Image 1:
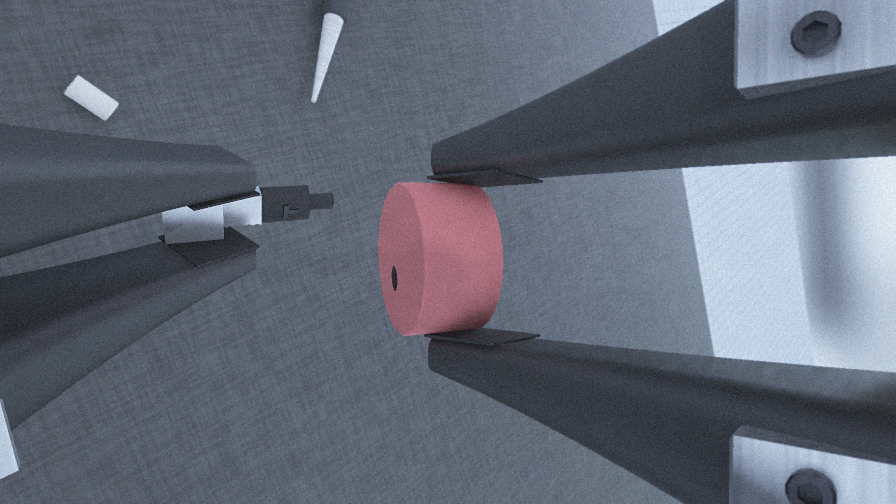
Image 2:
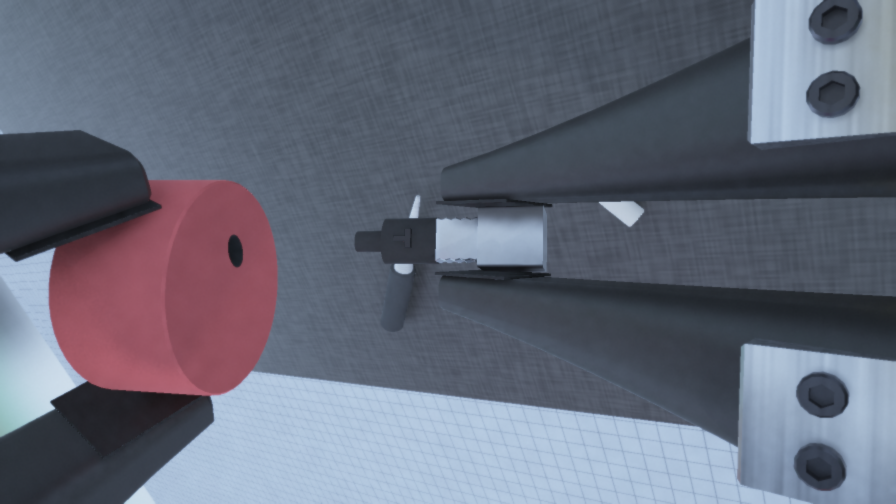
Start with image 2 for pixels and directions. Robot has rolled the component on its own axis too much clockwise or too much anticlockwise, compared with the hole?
clockwise

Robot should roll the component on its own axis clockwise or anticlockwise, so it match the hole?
anticlockwise

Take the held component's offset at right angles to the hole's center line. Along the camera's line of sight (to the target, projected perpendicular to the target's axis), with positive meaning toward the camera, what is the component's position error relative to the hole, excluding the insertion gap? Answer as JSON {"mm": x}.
{"mm": -43.7}

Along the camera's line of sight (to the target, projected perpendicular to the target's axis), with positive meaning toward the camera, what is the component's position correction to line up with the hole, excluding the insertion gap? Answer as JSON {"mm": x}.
{"mm": 43.7}

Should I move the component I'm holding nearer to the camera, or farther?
I should move it nearer.

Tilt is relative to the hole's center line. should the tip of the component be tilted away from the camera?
no

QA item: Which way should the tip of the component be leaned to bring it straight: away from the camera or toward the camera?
The tip should be leaned 5° toward the camera.

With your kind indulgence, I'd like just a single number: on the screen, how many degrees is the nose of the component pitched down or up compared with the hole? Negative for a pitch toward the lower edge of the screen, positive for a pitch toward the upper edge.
-2°

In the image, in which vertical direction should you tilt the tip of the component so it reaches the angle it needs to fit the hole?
Up

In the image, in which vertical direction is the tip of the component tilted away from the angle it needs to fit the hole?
Down

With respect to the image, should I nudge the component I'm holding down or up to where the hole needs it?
down

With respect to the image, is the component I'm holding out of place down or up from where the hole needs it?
up

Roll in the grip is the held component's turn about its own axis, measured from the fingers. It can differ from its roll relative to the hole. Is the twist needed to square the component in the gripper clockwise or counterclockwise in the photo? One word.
counterclockwise
